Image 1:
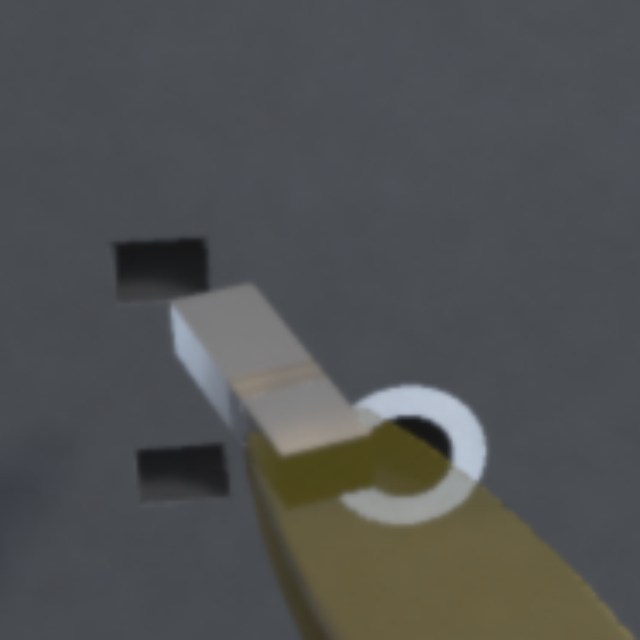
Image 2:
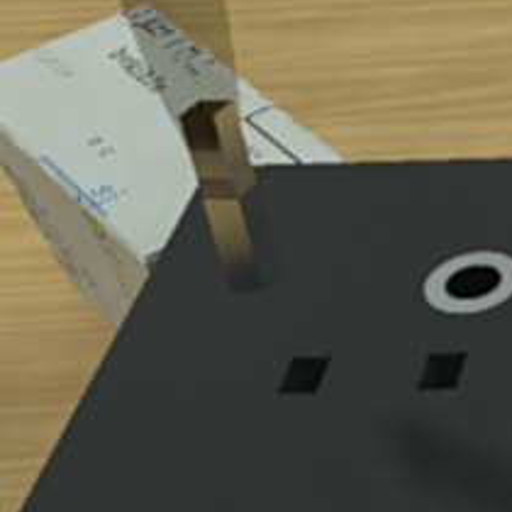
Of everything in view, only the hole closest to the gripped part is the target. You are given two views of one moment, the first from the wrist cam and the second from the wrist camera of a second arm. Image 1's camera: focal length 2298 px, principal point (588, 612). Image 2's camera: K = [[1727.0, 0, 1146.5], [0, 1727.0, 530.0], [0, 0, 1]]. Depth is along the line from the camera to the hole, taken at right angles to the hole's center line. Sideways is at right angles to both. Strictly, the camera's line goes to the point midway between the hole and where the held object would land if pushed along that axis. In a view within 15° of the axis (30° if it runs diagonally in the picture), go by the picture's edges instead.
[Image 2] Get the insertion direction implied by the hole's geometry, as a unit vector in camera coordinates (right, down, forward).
[0.00, 0.67, 0.74]
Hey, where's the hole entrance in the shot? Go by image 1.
(160, 271)
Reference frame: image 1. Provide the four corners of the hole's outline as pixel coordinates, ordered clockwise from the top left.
(110, 245), (203, 238), (209, 297), (117, 304)
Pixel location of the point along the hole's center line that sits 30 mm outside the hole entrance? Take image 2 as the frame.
(177, 118)
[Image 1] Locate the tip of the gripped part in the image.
(212, 316)
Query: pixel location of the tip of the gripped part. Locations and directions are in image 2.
(256, 282)
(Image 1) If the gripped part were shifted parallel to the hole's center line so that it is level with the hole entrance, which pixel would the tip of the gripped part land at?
(204, 239)
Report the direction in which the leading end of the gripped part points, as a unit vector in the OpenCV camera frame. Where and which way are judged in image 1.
[-0.44, -0.53, 0.72]
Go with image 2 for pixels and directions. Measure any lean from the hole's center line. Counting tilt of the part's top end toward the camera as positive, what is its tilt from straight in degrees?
-13°
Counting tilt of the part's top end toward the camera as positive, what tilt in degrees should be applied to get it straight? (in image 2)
13°
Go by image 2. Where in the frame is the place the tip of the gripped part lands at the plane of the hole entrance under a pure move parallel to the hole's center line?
(293, 357)
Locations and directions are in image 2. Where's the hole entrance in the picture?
(304, 374)
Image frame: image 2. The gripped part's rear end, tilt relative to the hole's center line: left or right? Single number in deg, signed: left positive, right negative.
-9
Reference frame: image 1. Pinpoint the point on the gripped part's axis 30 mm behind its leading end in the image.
(435, 611)
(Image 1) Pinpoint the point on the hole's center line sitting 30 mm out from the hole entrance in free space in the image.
(180, 554)
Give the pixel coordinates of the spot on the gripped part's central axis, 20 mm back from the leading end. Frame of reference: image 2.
(197, 77)
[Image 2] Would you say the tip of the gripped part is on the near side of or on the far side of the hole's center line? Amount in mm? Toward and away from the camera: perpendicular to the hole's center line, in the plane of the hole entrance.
far side, 3.2 mm
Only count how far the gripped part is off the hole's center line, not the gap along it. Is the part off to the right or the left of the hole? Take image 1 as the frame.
It's off to the right.
